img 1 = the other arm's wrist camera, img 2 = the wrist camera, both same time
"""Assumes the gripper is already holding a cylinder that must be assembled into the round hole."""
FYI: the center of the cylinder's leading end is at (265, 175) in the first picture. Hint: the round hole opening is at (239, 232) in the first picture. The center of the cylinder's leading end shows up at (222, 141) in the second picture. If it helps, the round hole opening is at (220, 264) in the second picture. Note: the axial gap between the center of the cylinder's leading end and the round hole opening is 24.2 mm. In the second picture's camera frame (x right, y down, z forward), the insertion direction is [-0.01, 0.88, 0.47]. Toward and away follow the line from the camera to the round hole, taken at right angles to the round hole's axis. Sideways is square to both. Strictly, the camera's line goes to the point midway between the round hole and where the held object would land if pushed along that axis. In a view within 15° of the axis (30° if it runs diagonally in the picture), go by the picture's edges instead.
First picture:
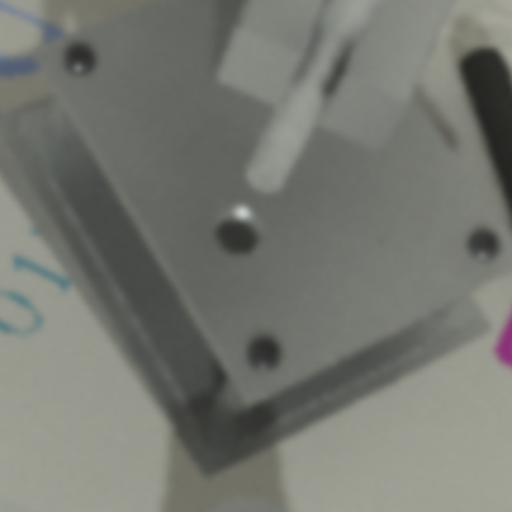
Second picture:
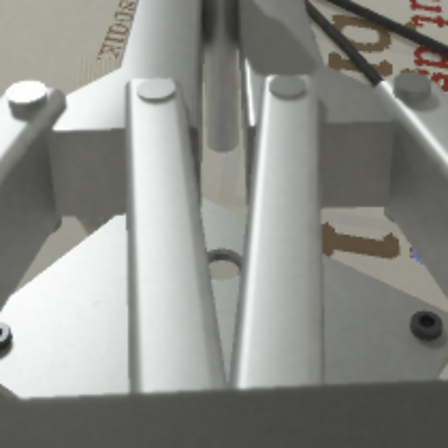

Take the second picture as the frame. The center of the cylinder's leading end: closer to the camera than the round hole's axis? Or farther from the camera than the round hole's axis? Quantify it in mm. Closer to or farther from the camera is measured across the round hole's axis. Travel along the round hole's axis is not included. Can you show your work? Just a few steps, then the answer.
The second picture: tip at (222, 141), round hole at (220, 264)
The first picture: tip at (265, 175), round hole at (239, 232)
Let g be the gap along the axis, d the offset away from the second picture's camera, and s the offset to the right in the second picture
s ≈ 0.8 mm
In the second picture it looks 20.6 mm out along the axis: 0.74 g + 0.67 d = 20.6
In the first picture it looks 8.8 mm out along the axis: 0.51 g - 0.86 d - 0.07 s = 8.8
Solving: g = 24.2 mm, d = 4.0 mm
Answer: Farther, 4.0 mm

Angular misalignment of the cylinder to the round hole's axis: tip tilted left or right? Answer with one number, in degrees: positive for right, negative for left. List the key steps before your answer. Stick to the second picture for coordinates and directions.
Tip at (222, 141)
20 mm back along its center line: (221, 49)
If it were straight, that would be at (220, 41)
The difference has a component of 0.1 px left
At about 6.15 px/mm, that's 0.1 / 6.15 = 0.0 mm
Its rear end leans asin(0.0 / 20) = 0° that way
Answer: 0

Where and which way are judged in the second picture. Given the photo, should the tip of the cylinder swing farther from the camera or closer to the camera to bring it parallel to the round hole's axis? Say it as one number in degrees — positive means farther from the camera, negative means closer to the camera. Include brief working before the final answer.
If it were straight, the cylinder would be seen about 55° from end-on
It's seen about 47° from end-on
Its rear end leans 55 - 47 = 8° closer to the camera, so its tip points farther from the camera
Answer: -8
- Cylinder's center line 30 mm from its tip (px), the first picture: (332, 40)
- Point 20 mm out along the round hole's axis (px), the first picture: (272, 170)
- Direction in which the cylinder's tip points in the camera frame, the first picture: [-0.18, 0.61, 0.78]
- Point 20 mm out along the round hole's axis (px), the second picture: (218, 175)
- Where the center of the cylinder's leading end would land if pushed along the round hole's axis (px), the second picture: (225, 248)
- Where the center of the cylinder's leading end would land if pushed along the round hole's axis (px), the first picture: (225, 251)
